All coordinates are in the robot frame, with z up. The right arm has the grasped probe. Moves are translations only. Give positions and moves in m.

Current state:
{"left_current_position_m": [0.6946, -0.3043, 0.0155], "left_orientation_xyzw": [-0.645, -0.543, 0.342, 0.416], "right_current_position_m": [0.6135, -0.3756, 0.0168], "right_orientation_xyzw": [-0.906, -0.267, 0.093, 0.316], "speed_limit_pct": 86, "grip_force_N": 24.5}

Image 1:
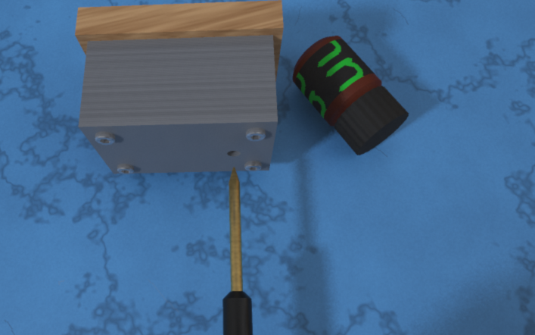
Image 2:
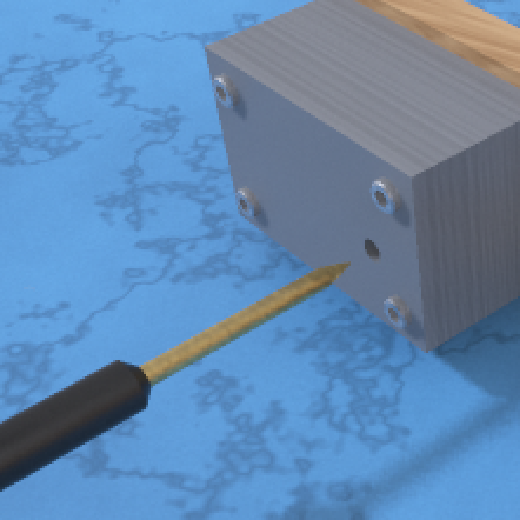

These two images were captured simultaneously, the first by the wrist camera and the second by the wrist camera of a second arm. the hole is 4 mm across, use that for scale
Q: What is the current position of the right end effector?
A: [0.6135, -0.3756, 0.0168]

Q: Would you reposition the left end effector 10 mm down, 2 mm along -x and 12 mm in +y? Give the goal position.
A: [0.6926, -0.2923, 0.0055]
